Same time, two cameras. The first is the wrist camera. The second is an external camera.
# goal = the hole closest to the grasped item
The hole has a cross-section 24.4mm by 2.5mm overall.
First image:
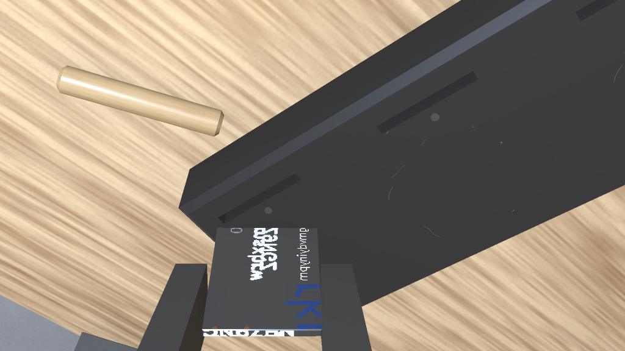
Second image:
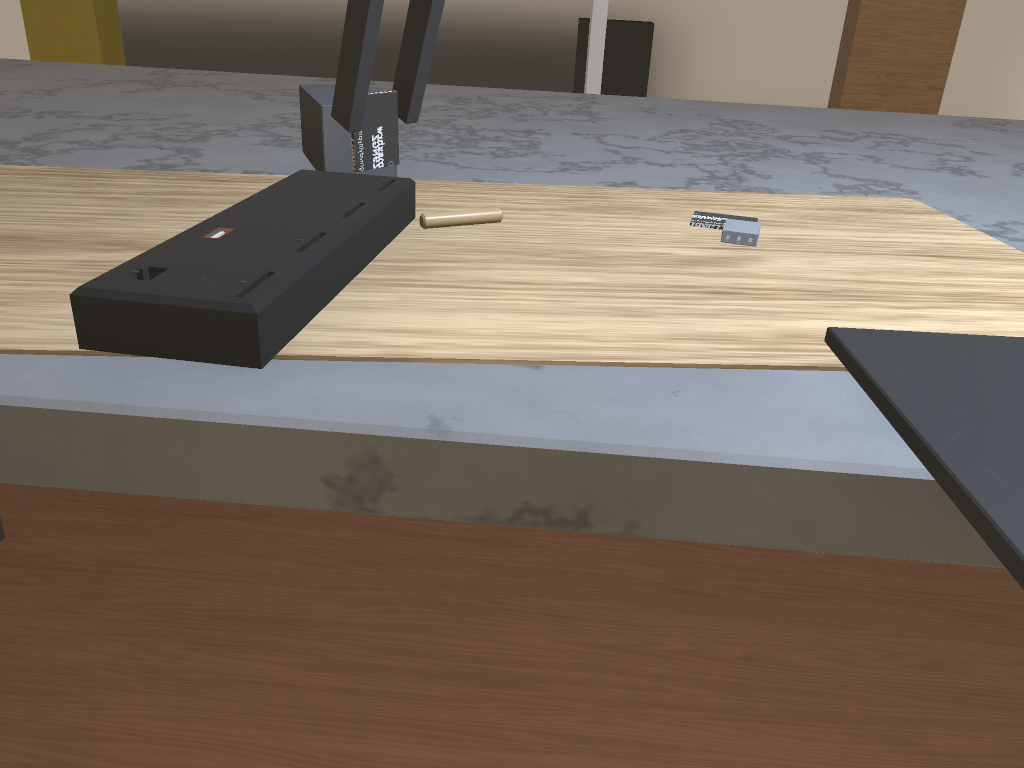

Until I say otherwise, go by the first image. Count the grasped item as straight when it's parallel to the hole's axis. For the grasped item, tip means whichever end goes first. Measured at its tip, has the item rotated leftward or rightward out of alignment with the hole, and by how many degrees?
Leftward, 2°
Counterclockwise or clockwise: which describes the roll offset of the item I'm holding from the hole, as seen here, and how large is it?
Clockwise, 37°.
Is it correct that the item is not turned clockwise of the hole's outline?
No
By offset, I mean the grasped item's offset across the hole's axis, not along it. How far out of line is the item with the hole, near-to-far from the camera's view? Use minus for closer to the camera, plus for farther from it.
+3.5 mm
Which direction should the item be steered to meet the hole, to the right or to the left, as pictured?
It should be steered to the left.
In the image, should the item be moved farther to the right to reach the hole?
No
